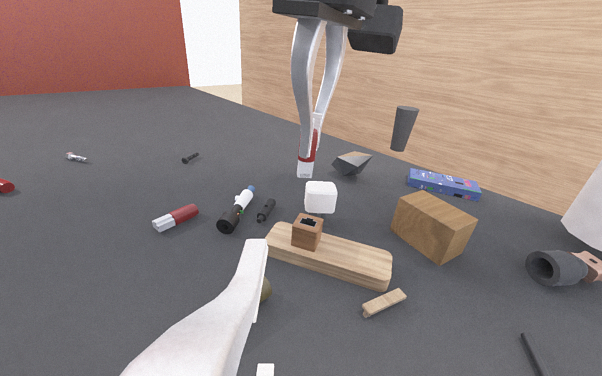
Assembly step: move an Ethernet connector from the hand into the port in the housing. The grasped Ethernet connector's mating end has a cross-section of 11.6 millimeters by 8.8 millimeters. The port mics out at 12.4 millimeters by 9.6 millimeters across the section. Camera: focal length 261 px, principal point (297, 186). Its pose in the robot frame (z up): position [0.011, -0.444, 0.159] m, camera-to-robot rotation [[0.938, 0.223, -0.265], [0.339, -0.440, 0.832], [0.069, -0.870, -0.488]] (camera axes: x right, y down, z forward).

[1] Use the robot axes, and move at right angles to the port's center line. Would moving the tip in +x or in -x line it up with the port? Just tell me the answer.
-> +x
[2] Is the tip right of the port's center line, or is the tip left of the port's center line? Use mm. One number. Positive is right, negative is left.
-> -7.1
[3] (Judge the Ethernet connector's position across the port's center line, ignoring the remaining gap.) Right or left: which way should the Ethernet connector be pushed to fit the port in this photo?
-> It should be pushed to the right.
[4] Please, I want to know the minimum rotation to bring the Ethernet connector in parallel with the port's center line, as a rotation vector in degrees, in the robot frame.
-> [0, -2, 0]
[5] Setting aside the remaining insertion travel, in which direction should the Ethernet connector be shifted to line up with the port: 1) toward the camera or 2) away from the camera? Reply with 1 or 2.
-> 1
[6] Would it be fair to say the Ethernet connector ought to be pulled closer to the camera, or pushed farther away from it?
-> pulled
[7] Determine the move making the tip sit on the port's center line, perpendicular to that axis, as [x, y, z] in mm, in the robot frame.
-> [12.8, -20.2, 0.0]
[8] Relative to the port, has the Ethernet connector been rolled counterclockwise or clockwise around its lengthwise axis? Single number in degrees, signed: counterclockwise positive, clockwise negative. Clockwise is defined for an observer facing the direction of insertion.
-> 25
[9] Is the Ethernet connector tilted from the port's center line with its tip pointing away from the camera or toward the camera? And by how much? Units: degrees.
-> 1 degree away
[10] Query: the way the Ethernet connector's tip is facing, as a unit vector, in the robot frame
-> [-0.03, 0.00, -1.00]
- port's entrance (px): (308, 222)
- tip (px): (304, 176)
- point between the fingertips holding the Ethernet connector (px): (308, 153)
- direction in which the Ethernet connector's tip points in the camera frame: [-0.10, 0.86, 0.50]
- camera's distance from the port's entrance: 21.1 cm
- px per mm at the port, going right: 1.3
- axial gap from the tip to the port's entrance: 29.4 mm
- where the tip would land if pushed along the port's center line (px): (301, 205)
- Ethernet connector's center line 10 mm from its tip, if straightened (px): (305, 165)
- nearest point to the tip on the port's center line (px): (311, 190)
